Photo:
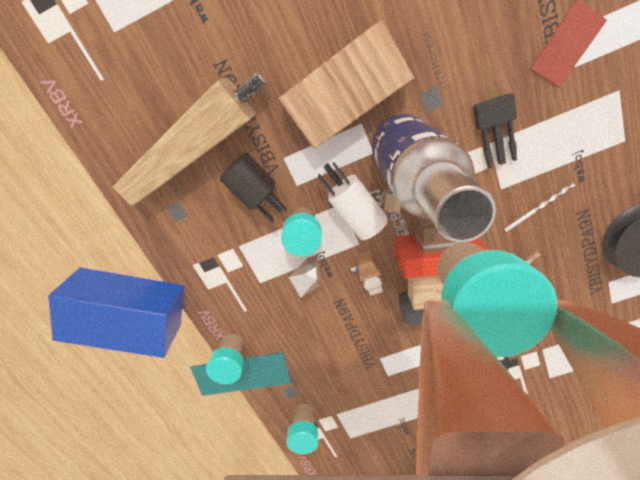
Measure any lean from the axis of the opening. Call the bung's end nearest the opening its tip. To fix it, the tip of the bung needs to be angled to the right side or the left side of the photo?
It needs to be angled to the left side.
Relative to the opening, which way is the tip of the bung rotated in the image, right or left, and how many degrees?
Right, 1.6 degrees
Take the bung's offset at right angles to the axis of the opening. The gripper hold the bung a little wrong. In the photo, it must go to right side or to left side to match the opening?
Right side
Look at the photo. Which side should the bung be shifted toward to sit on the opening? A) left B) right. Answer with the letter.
B
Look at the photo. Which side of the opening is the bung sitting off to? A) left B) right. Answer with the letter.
A
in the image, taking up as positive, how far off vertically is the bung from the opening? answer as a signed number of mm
-12 mm
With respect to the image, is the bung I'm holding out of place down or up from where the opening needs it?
down
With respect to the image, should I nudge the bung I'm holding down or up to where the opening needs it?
up
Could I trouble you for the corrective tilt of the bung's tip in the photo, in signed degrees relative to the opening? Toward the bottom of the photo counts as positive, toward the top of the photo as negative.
-8.4°
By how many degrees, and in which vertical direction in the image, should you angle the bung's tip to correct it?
8.4° up
